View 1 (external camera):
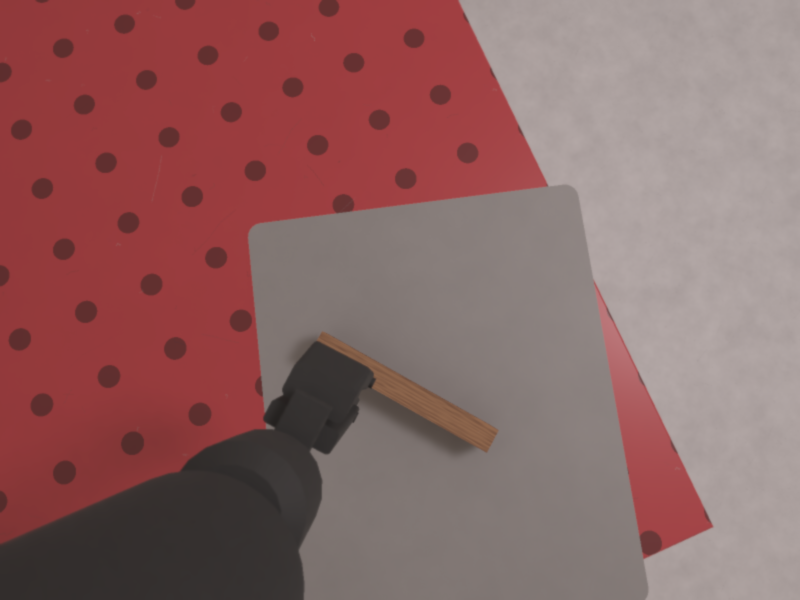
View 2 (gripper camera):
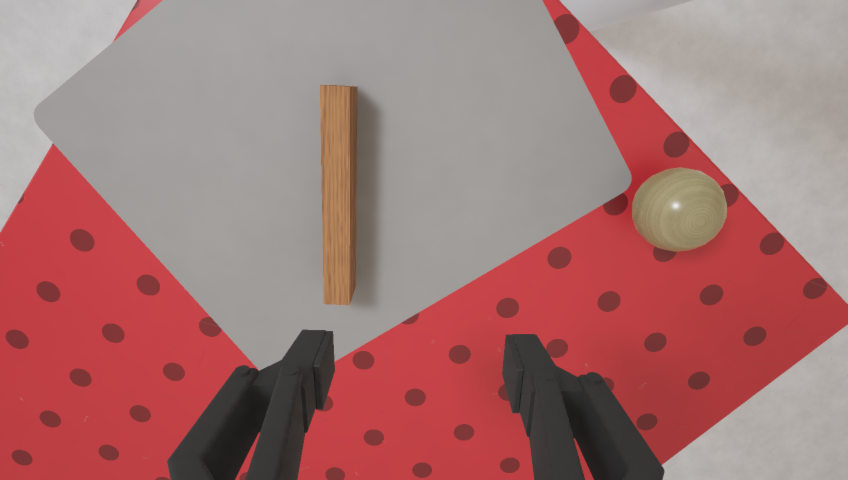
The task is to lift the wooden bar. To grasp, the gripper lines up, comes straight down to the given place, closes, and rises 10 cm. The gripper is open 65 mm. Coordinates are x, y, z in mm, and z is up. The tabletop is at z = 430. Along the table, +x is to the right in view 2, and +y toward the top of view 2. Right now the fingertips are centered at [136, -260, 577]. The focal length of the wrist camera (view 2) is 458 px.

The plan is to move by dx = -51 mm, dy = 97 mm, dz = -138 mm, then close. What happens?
It's held firmly, and lifts cleanly.

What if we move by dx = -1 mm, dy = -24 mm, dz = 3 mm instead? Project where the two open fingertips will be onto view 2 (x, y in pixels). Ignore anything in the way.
[333, 409] and [498, 412]

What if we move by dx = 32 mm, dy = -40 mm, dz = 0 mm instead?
[419, 434] and [576, 437]

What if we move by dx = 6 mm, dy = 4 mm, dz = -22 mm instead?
[356, 315] and [509, 318]

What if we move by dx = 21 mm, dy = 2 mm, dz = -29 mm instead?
[393, 309] and [540, 312]
